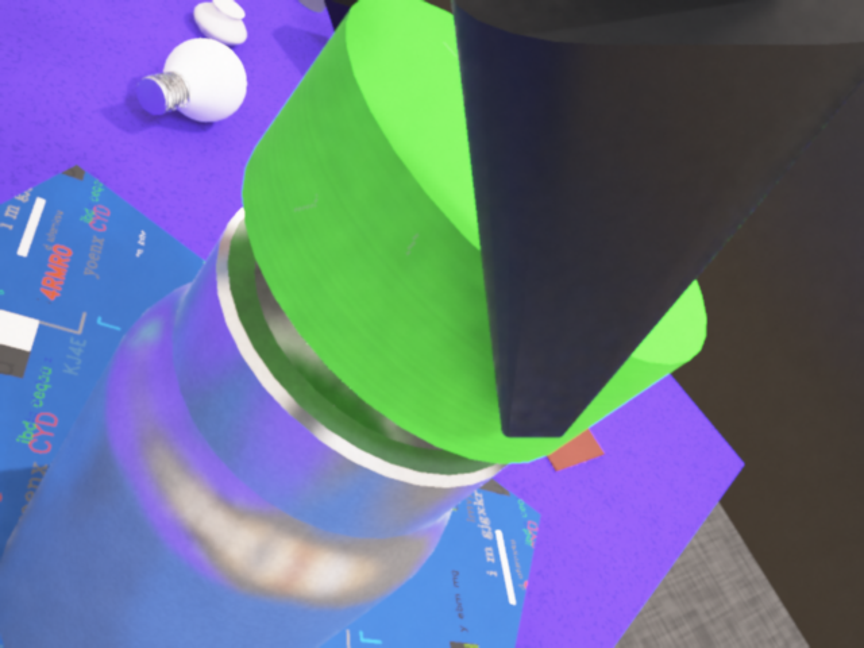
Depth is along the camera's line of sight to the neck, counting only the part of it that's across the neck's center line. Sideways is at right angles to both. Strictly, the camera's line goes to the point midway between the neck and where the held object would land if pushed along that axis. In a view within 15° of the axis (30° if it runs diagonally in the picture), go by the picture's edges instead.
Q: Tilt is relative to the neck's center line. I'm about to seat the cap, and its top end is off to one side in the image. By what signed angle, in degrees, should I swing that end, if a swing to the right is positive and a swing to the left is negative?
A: -3.1°
